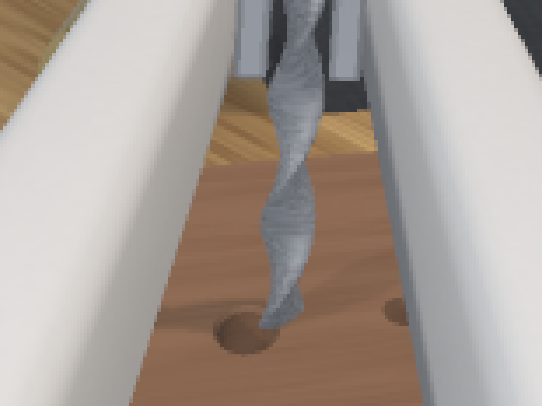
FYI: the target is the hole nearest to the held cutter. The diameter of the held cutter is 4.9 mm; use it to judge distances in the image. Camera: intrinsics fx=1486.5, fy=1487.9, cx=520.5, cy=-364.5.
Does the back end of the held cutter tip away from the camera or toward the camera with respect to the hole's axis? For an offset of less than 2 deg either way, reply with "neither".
Away
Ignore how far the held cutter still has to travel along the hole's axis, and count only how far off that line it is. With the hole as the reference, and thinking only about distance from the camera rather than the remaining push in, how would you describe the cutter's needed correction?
Closer to the camera
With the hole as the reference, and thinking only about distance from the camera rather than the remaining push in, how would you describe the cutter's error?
Further from the camera than the target
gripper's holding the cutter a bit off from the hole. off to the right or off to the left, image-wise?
to the right
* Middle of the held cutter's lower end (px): [281, 315]
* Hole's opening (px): [246, 329]
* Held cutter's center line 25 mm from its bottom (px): [297, 62]
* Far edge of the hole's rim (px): [248, 308]
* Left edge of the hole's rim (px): [217, 329]
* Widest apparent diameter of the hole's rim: 58 px
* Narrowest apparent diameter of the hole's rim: 42 px
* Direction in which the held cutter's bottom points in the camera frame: [-0.09, 0.97, 0.22]
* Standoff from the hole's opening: 0 mm
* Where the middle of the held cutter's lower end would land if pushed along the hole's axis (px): [281, 318]
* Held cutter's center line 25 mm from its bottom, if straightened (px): [297, 74]
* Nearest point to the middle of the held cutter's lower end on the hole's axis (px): [246, 326]
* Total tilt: 4 deg
